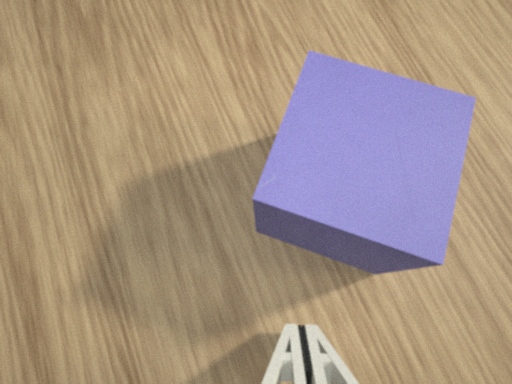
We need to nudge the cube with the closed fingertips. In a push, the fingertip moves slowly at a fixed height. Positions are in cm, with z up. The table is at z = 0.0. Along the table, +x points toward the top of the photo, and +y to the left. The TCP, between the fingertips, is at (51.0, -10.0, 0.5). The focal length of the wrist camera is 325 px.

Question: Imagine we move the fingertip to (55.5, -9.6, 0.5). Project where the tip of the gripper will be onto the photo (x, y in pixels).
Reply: (285, 212)

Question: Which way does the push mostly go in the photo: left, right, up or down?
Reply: up

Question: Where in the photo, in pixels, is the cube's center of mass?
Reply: (346, 176)

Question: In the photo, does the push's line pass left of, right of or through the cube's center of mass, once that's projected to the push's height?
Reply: Left of it

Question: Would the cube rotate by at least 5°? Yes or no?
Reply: Yes
